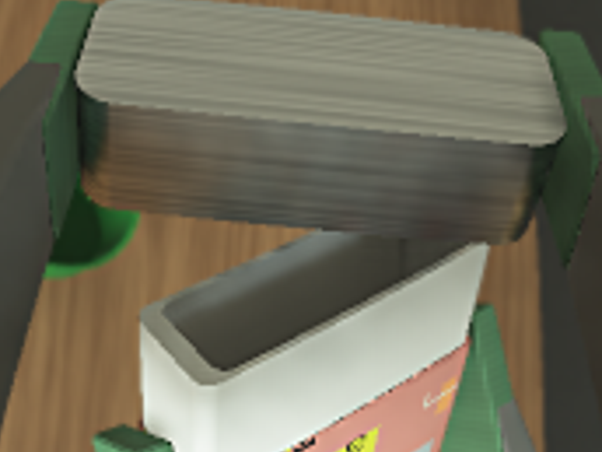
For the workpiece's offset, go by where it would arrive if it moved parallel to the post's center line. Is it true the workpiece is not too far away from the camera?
No
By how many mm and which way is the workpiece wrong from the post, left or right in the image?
3.8 mm left
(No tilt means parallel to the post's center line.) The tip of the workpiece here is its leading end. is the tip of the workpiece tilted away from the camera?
yes
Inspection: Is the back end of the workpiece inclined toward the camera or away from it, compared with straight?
The back end is inclined 7.5° toward the camera.
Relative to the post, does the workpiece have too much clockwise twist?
Yes.
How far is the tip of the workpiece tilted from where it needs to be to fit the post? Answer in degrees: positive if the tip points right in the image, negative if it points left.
-3.1°
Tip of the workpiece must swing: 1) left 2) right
2
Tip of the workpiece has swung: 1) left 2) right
1
